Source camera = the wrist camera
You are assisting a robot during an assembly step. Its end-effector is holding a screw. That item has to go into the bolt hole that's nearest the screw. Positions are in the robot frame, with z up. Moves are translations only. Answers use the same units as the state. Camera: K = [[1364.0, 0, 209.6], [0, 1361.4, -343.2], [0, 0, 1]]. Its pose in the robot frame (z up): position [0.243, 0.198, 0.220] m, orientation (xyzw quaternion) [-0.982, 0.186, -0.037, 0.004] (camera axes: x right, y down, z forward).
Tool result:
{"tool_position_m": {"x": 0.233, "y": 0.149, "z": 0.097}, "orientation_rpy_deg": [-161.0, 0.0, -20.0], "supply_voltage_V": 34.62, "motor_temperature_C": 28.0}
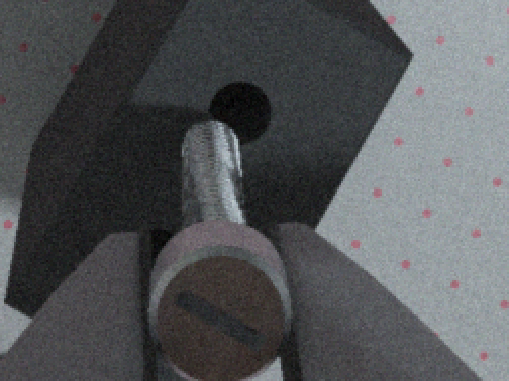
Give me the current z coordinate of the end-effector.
0.097 m

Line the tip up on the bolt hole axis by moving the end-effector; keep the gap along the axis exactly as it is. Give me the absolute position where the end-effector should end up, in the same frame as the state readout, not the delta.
{"x": 0.237, "y": 0.150, "z": 0.097}
